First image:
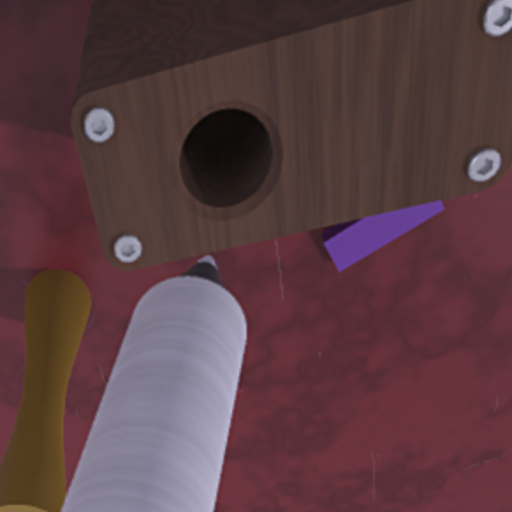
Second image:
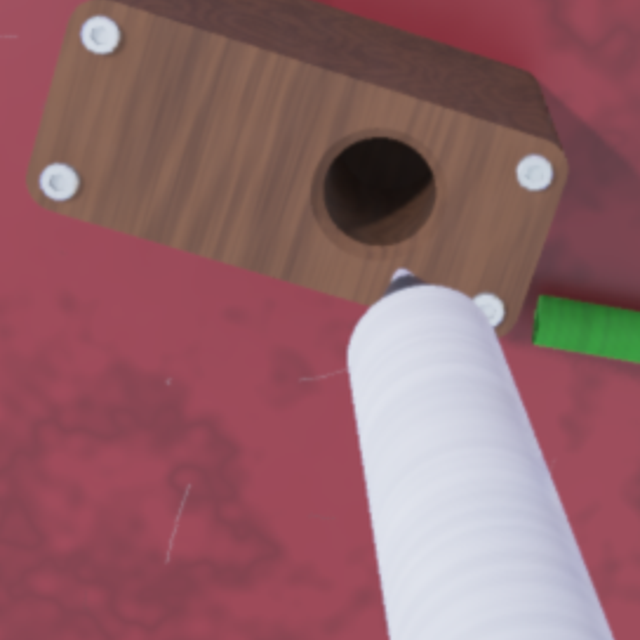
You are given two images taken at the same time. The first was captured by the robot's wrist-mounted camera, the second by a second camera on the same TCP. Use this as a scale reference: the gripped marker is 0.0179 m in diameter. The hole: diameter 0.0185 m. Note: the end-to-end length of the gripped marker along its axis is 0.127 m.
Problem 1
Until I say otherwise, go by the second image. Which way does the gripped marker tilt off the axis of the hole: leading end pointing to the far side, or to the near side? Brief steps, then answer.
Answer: Leading end at (401, 275)
50 mm back along its center line: (456, 479)
If it were straight, that would be at (384, 439)
The difference has a component of 35.0 px to the far side
At about 9.26 px/mm, that's 35.0 / 9.26 = 3.8 mm
Its tail end leans asin(3.8 / 50) = 4° that way, so its leading end points to the near side
So: Near side

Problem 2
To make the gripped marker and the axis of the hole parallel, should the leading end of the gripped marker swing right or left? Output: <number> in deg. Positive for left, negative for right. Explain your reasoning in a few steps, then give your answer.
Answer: Leading end at (401, 275)
50 mm back along its center line: (456, 479)
If it were straight, that would be at (384, 439)
The difference has a component of 77.2 px right
At about 9.94 px/mm, that's 77.2 / 9.94 = 7.8 mm
Its tail end leans asin(7.8 / 50) = 9° that way, so its leading end points left
So: -9

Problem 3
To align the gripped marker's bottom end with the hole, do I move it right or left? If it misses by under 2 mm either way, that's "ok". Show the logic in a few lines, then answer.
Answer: Leading end at (401, 275), hole at (379, 195)
Gap along the axis ≈ 35.7 mm
Pushed straight in, it lands at (409, 203)
Its miss has a component of 30.8 px right
Scale that way ≈ 6.17 px/mm
Offset = 30.8 / 6.17 = 5.0 mm
So: Left

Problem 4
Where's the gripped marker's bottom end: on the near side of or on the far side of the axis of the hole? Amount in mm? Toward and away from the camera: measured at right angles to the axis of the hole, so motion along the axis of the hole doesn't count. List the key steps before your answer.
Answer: The second image: leading end at (401, 275), hole at (379, 195)
The first image: leading end at (208, 260), hole at (226, 164)
Let g be the gap along the axis, d the offset away from the second image's camera, and s the offset to the right in the second image
s ≈ 5.0 mm
In the second image it looks 10.1 mm out along the axis: 0.27 g + 0.96 d - 0.04 s = 10.1
In the first image it looks 13.6 mm out along the axis: 0.38 g - 0.91 d + 0.15 s = 13.6
Solving: g = 35.6 mm, d = 0.7 mm
So: 0.7 mm to the far side
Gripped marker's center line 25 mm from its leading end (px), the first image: (186, 339)
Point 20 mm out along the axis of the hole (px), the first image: (231, 210)
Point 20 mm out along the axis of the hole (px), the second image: (372, 231)
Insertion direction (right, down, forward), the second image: [-0.06, -0.20, 0.98]
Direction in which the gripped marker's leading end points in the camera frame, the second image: [-0.20, -0.30, 0.93]
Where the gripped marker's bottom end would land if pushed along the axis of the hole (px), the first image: (201, 171)
